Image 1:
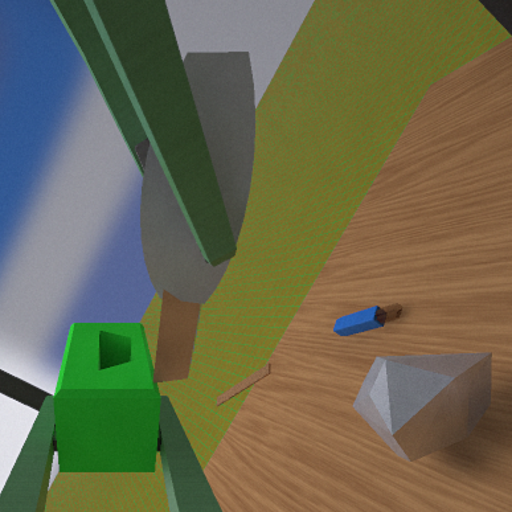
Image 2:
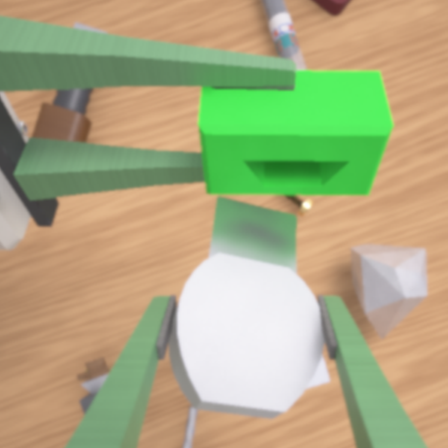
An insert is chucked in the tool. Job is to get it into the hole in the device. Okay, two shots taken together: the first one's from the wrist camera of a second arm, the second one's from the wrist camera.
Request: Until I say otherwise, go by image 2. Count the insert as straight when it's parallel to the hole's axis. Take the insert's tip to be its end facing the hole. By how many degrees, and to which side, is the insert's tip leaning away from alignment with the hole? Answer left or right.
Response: 4 degrees, right
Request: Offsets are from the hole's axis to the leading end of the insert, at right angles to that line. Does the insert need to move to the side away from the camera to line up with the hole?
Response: No
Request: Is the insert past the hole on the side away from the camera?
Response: Yes
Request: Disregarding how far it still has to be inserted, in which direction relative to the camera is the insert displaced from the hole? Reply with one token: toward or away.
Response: away
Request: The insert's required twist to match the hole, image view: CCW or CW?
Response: CCW
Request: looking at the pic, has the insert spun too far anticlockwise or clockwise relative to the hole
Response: clockwise
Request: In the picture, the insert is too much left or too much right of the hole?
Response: Too much left
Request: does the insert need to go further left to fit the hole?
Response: no
